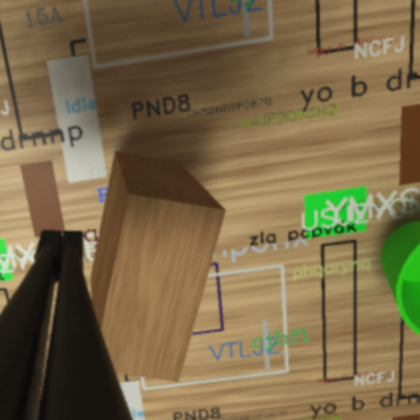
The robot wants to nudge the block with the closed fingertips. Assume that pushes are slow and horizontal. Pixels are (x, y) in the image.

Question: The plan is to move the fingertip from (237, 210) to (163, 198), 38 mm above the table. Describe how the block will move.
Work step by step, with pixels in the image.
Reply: In the image, it goes mostly left.
The center of mass is at (142, 250).
The push's line passes above the center of mass.
Pushing left, above the center of mass, turns it counterclockwise.
Answer: It slides, and turns counterclockwise by about 25° (seen from above).
